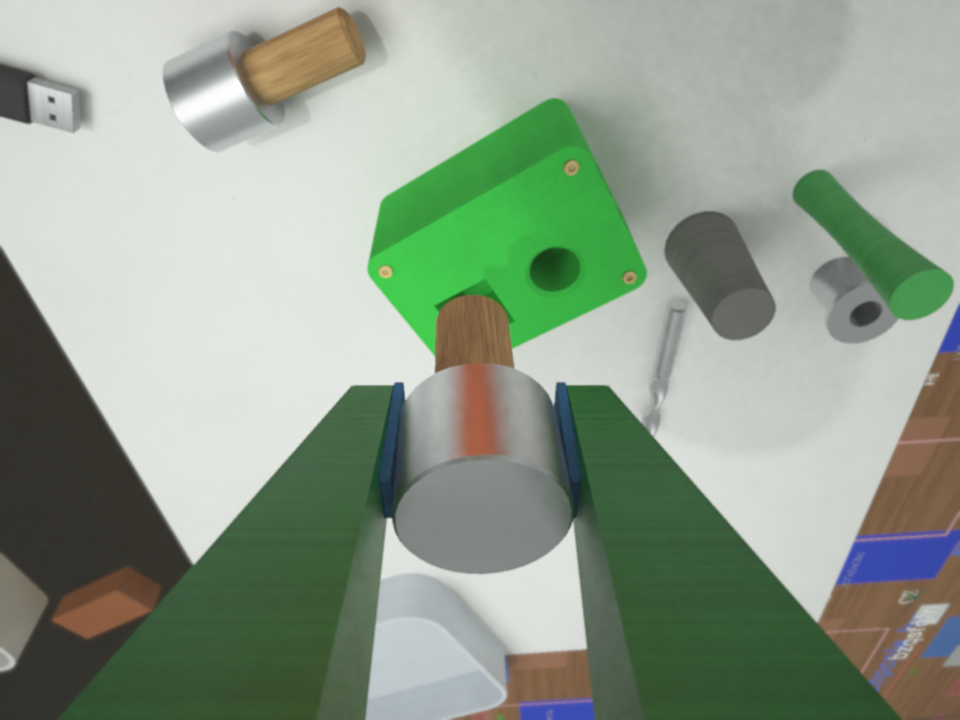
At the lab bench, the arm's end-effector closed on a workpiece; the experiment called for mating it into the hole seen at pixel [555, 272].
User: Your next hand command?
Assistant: Move the workpiece 21.7 mm to the right and 25.6 mm away from the viewer. Then slide it straight in.
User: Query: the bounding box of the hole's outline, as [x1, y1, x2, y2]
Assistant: [529, 249, 581, 294]
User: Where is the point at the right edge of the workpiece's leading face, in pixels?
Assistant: (502, 318)
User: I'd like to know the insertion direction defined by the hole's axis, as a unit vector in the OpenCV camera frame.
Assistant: [-0.03, -0.62, 0.78]
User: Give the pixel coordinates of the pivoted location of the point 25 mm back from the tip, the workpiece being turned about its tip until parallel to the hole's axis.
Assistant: (474, 404)
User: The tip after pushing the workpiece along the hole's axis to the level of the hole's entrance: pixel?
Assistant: (467, 204)
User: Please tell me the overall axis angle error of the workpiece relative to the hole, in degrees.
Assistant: 1°
